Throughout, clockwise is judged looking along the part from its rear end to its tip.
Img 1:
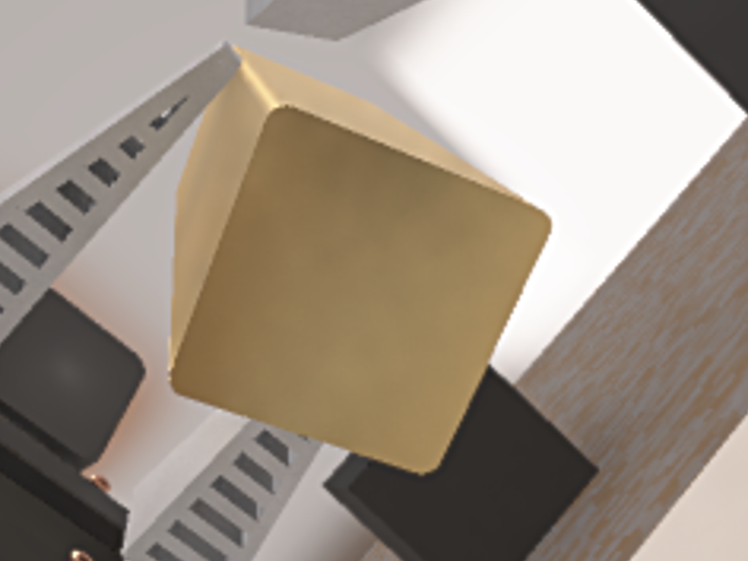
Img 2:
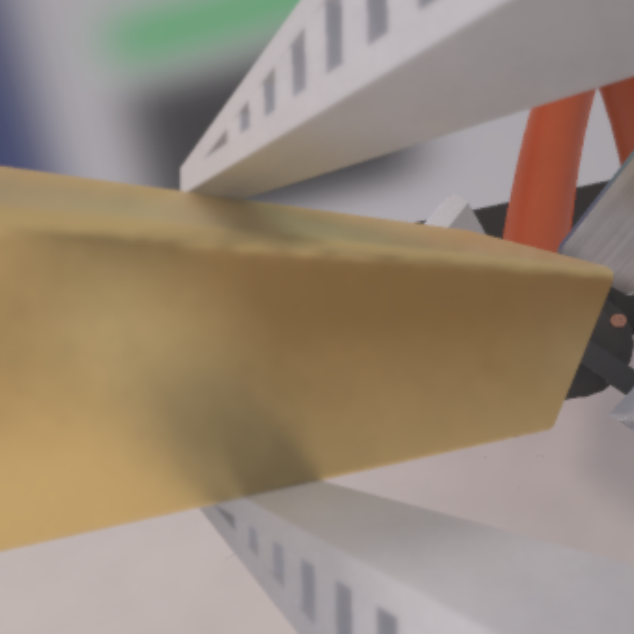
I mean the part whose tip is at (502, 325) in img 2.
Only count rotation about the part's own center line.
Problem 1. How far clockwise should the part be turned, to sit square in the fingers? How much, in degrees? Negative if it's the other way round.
-21
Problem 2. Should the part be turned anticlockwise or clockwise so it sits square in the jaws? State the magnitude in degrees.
anticlockwise, 21°
